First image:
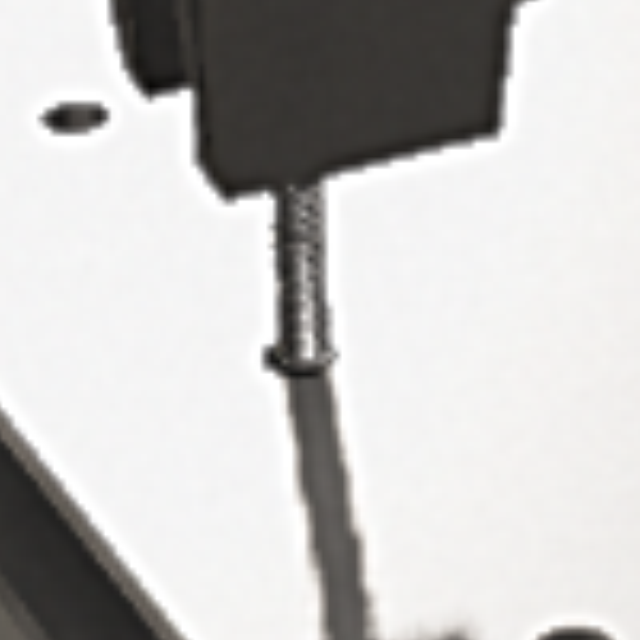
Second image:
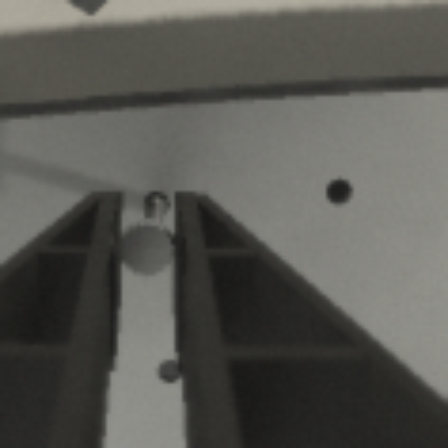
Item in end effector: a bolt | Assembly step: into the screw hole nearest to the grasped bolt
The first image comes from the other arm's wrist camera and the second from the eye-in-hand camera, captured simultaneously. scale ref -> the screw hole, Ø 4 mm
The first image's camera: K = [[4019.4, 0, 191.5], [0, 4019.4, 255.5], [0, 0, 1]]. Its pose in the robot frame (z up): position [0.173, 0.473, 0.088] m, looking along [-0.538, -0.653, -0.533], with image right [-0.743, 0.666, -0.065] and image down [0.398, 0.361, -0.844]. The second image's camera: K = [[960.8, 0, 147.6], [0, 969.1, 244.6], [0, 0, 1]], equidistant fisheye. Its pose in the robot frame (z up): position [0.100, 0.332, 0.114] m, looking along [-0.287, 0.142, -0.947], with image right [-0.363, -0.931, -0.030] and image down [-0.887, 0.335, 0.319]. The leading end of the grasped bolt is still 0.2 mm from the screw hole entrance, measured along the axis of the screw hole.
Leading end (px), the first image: [303, 351]
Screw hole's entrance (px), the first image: [298, 356]
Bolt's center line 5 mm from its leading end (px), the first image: [300, 268]
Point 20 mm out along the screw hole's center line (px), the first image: [276, 1]
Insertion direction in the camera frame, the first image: [0.07, 0.84, 0.53]
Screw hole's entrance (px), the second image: [156, 204]
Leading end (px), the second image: [156, 206]
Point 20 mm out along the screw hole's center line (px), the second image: [153, 248]
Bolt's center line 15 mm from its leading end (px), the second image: [148, 238]
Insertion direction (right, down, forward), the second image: [0.03, -0.32, 0.95]
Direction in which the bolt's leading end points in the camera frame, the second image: [0.07, -0.32, 0.95]
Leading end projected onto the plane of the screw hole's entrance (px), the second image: [156, 206]
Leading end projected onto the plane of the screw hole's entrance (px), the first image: [304, 354]
